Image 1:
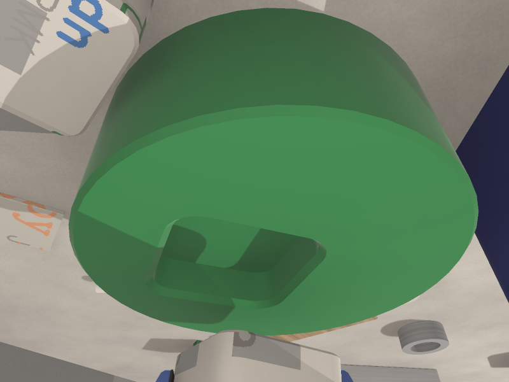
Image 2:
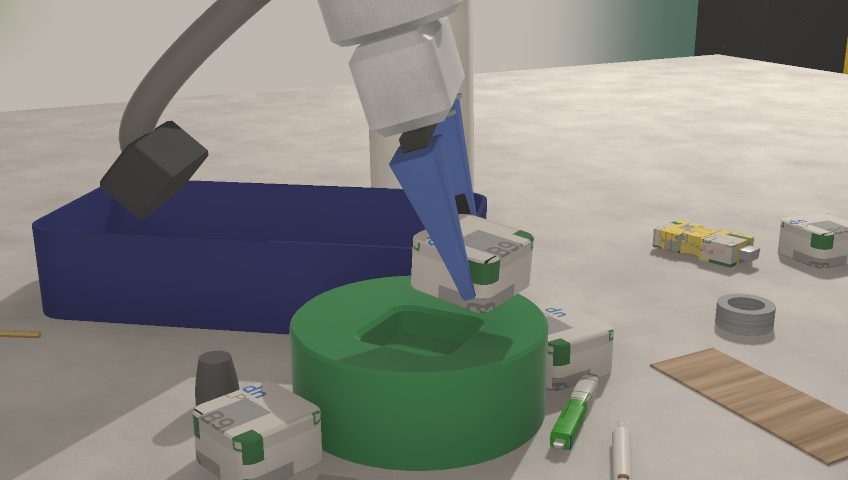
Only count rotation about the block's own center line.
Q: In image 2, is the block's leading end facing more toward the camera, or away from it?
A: away
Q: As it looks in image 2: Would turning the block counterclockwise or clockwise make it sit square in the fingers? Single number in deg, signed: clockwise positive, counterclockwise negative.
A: -30.4
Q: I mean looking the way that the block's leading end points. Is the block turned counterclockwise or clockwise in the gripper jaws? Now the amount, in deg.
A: clockwise, 30.4 deg
